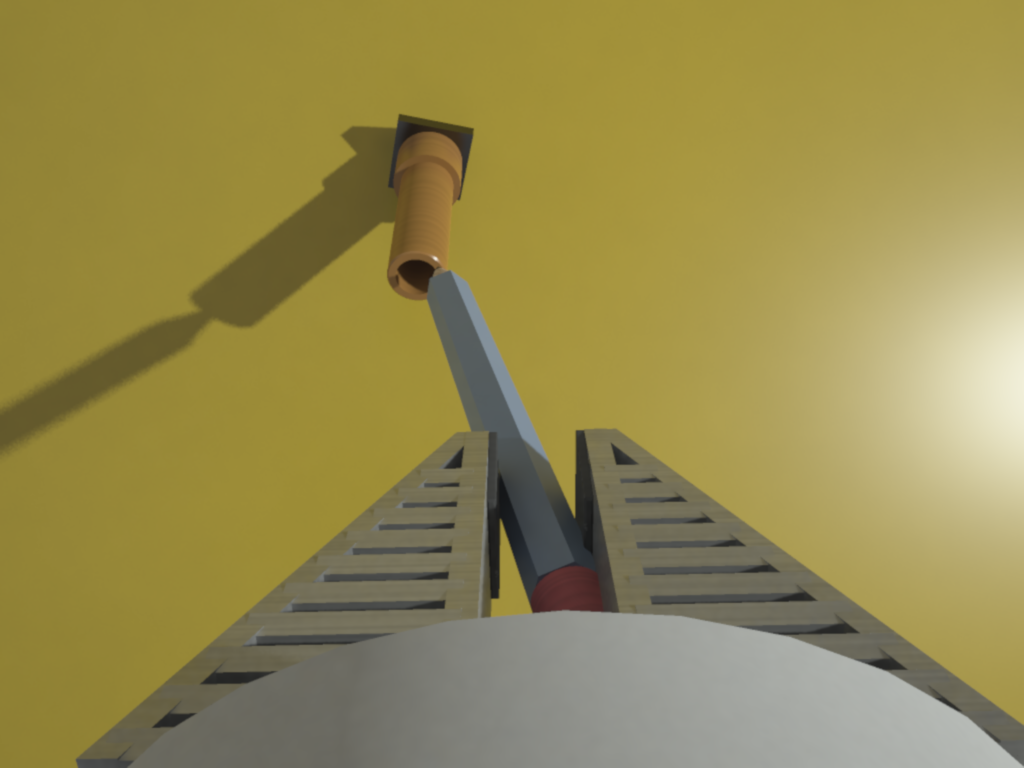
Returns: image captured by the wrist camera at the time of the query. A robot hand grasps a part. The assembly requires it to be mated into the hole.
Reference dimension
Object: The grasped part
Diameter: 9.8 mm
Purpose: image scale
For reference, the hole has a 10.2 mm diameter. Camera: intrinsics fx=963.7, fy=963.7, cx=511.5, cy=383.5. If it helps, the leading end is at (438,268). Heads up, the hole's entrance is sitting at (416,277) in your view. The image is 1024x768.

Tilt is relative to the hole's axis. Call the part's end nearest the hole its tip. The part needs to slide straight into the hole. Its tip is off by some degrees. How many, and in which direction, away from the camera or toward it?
16 degrees, away from the camera.
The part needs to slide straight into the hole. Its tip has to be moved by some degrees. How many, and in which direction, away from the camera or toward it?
16 degrees, toward the camera.
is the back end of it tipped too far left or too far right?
right
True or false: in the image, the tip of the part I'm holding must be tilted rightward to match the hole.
True
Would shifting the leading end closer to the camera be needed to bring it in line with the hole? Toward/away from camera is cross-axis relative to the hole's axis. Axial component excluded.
no
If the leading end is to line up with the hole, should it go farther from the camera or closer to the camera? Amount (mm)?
farther, 4.3 mm
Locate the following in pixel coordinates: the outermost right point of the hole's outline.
(437,279)
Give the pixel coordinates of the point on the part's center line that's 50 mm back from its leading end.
(473,356)
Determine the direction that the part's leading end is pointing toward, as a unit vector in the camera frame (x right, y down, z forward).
[-0.20, -0.44, 0.87]
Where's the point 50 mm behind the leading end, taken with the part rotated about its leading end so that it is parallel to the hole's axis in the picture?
(426,411)
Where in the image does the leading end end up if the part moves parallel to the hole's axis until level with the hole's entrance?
(438,264)
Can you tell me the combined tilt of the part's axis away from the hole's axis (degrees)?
18°
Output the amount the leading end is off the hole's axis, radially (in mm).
6.5 mm
